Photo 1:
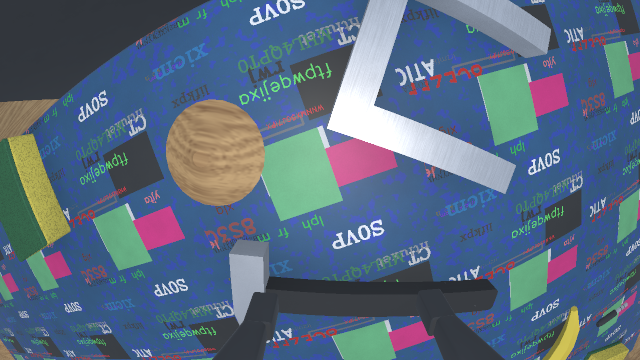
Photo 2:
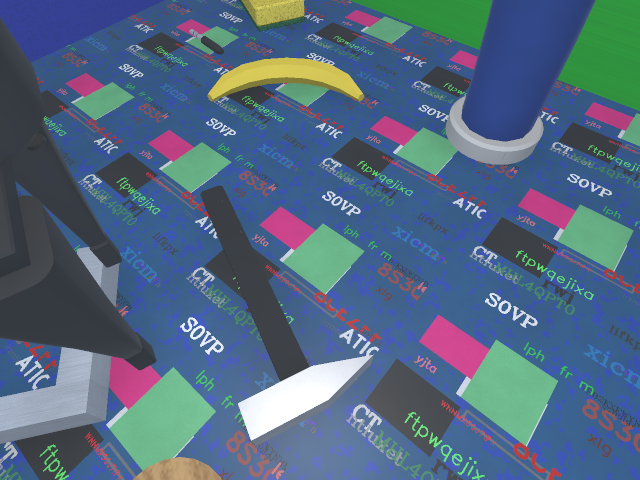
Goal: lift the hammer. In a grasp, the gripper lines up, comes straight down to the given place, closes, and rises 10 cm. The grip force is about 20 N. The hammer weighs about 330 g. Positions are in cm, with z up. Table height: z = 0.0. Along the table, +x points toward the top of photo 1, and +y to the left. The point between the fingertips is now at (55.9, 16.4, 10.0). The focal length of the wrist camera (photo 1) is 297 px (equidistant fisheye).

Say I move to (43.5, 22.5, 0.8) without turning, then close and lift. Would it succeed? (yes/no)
no

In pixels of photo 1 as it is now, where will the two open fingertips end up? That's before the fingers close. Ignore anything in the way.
(232, 347) and (292, 352)

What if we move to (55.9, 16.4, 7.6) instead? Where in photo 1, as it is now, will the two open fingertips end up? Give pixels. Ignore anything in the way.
(285, 269) and (402, 268)
